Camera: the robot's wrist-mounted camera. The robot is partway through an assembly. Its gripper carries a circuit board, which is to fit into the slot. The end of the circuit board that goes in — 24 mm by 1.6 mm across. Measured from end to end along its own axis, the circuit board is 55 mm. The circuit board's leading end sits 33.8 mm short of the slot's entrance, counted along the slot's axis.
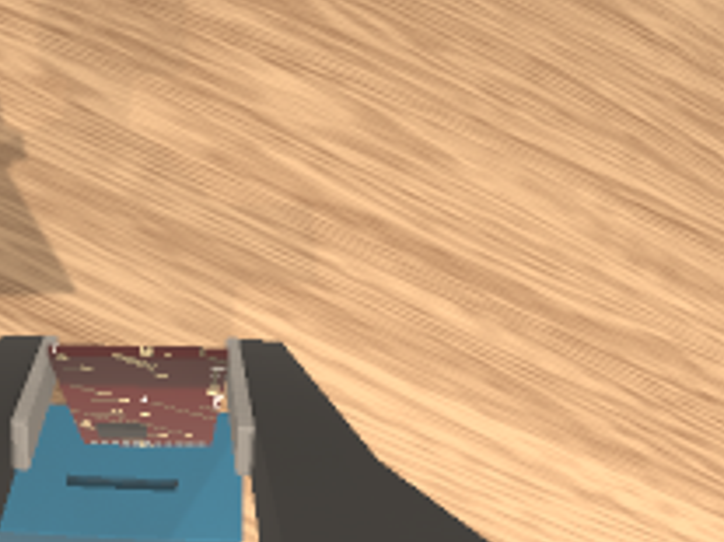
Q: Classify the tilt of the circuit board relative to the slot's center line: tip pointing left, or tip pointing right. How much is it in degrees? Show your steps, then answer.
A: Tip at (147, 441)
50 mm back along its center line: (139, 362)
If it were straight, that would be at (177, 343)
The difference has a component of 38.5 px left
At about 7.31 px/mm, that's 38.5 / 7.31 = 5.3 mm
Its upper end leans asin(5.3 / 50) = 6° that way, so its tip points right
Answer: Right, 6°
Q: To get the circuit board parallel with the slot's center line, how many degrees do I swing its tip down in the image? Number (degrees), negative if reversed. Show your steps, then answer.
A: Tip at (147, 441)
50 mm back along its center line: (139, 362)
If it were straight, that would be at (177, 343)
The difference has a component of 19.0 px down in the image
At about 6.81 px/mm, that's 19.0 / 6.81 = 2.8 mm
Its upper end leans asin(2.8 / 50) = 3° that way, so its tip points up in the image
Answer: 3
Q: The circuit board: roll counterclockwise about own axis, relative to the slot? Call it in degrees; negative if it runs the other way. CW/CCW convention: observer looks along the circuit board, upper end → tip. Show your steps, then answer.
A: Across its tip, its midline runs from (84, 440) to (210, 442)
Matched to the slot, that would run from (84, 440) to (210, 442)
So it's rolled about 0°
Answer: 0
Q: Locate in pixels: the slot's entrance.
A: (122, 483)
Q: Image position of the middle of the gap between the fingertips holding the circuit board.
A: (141, 356)
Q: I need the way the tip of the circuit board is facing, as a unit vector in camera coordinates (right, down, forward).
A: [0.02, 0.44, 0.90]
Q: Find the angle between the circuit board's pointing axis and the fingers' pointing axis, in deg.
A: 41°
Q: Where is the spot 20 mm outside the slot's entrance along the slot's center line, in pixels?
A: (127, 461)
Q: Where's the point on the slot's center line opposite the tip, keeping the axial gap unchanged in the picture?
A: (132, 443)
